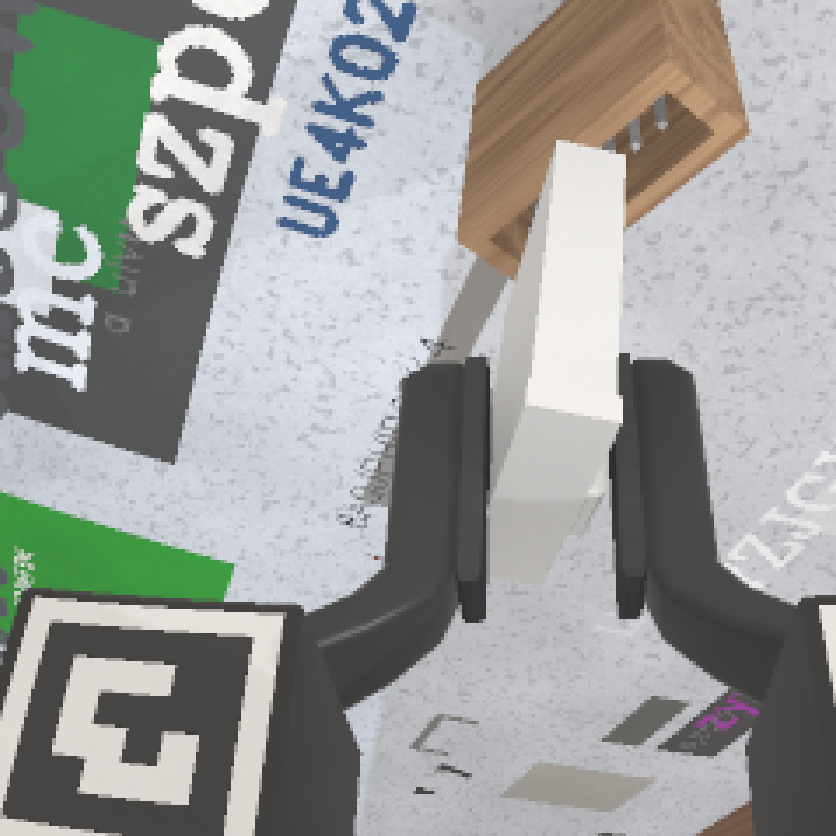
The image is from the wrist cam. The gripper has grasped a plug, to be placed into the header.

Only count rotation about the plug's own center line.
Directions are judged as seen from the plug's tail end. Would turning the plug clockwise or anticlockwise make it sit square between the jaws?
anticlockwise
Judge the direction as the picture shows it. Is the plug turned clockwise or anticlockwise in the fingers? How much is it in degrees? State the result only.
13° clockwise
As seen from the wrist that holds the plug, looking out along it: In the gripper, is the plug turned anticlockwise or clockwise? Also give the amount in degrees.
13° clockwise
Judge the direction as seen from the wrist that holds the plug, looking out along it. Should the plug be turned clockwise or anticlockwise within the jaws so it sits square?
anticlockwise
